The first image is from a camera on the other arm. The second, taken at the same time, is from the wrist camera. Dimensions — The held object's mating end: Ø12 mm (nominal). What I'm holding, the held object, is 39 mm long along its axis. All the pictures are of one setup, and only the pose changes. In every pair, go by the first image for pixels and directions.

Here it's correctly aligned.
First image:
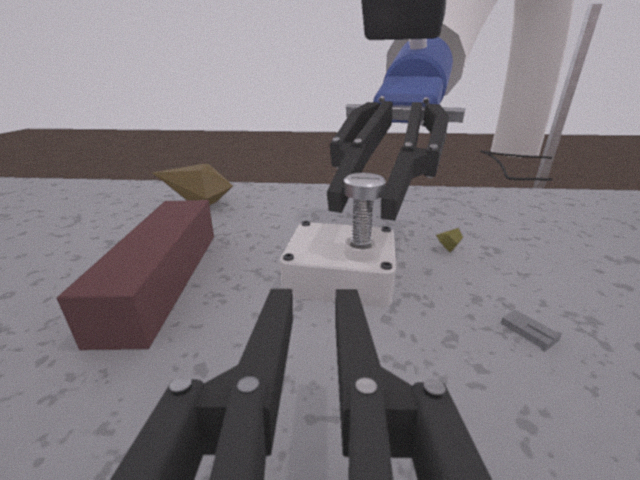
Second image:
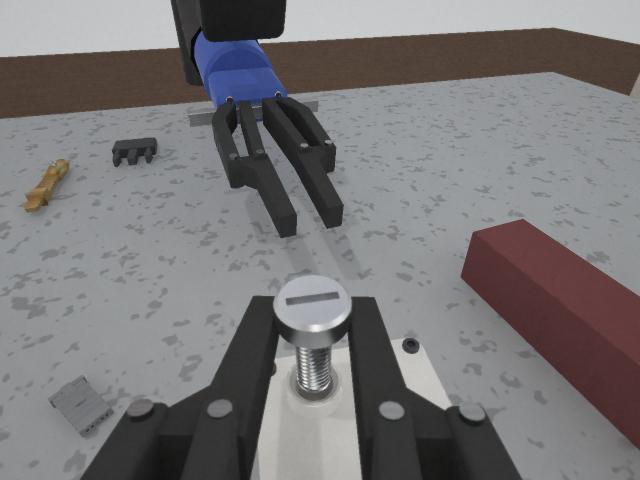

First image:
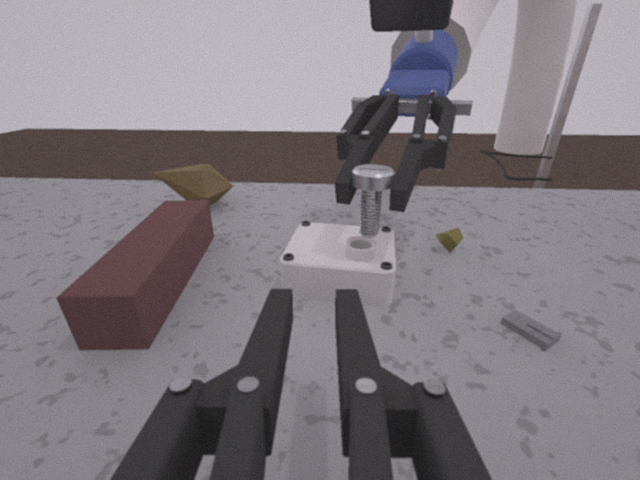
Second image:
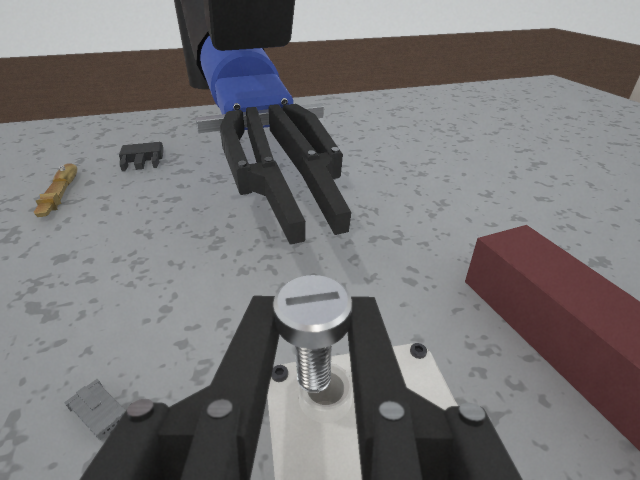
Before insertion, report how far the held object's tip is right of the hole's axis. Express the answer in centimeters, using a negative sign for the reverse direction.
0.4

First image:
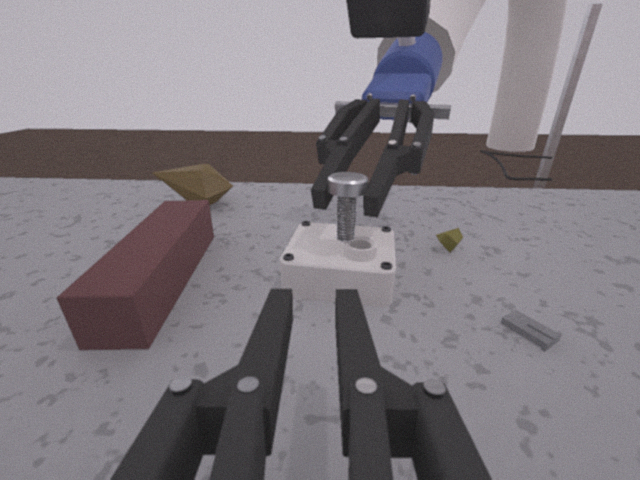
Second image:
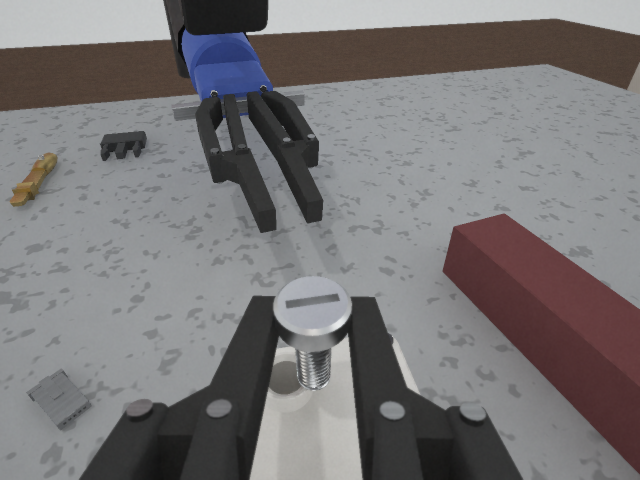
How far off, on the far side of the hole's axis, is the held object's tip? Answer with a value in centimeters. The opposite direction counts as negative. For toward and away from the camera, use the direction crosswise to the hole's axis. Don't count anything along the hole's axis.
0.3
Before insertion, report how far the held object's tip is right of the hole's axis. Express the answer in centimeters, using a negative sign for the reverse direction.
-1.0
